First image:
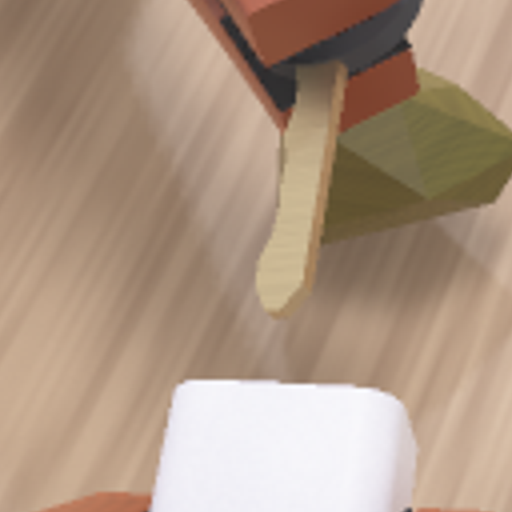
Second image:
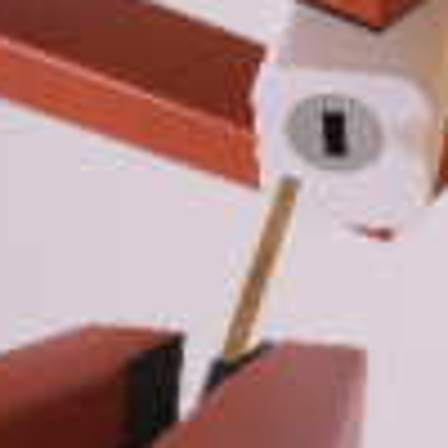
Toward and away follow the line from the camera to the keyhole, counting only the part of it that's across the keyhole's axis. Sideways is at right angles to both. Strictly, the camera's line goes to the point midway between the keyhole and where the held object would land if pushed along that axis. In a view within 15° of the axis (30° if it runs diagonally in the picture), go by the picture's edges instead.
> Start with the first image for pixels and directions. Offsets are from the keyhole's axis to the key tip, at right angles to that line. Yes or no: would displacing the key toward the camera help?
No

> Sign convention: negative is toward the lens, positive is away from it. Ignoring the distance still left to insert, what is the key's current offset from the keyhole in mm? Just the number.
-2.8

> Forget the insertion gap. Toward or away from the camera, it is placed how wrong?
Too much toward the camera

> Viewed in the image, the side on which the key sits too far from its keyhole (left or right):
Left

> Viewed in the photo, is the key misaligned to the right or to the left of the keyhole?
Left
